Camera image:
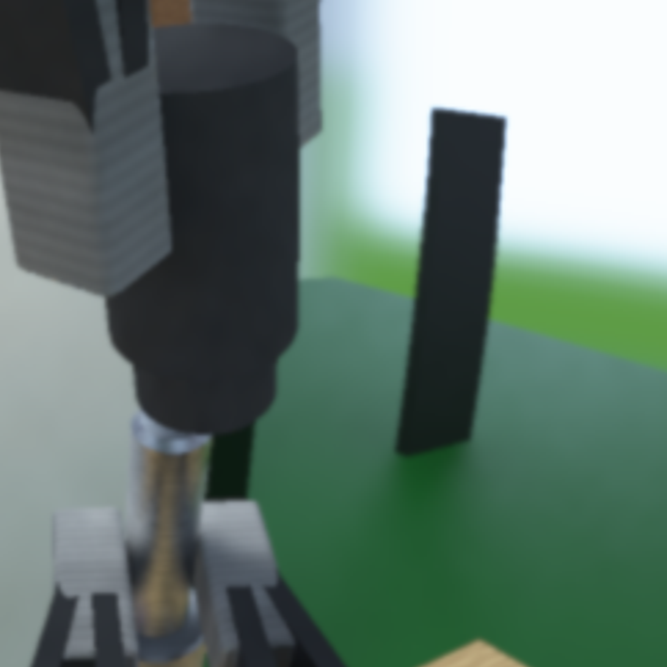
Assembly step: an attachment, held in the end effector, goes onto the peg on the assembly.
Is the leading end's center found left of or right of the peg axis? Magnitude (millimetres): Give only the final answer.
right, 3.6 mm
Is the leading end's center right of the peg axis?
yes
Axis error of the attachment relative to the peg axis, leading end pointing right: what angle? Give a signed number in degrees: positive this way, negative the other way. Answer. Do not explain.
6
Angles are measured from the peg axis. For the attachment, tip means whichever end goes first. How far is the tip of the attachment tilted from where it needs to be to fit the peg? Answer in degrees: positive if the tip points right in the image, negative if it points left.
+6°
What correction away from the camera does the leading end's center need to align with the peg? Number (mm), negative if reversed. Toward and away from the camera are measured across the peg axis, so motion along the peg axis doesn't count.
2.4
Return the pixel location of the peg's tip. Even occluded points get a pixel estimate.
(172, 418)
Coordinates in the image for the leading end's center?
(206, 389)
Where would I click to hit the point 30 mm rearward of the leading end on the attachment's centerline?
(192, 143)
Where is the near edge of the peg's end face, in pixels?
(169, 439)
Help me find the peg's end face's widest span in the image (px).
64 px
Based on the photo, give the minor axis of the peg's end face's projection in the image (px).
41 px
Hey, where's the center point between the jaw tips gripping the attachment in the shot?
(187, 191)
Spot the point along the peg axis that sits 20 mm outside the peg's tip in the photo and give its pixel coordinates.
(182, 276)
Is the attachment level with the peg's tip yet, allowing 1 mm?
no
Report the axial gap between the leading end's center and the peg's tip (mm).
6.7 mm
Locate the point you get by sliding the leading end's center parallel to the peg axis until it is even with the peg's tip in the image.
(201, 434)
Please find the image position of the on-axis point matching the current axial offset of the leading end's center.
(175, 374)
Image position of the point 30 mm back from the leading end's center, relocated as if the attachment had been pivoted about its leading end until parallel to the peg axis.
(227, 143)
